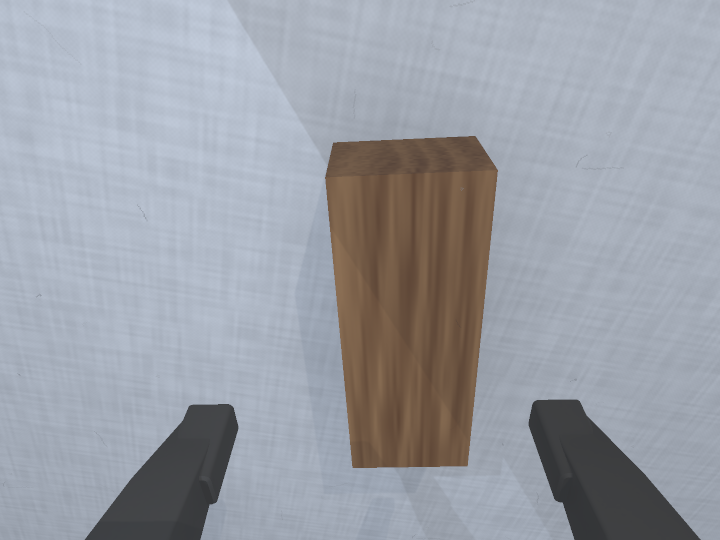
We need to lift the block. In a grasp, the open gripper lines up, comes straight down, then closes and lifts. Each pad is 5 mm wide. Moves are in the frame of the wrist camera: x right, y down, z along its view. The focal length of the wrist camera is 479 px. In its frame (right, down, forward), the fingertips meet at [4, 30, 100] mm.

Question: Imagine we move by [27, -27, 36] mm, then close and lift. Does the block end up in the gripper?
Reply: No.
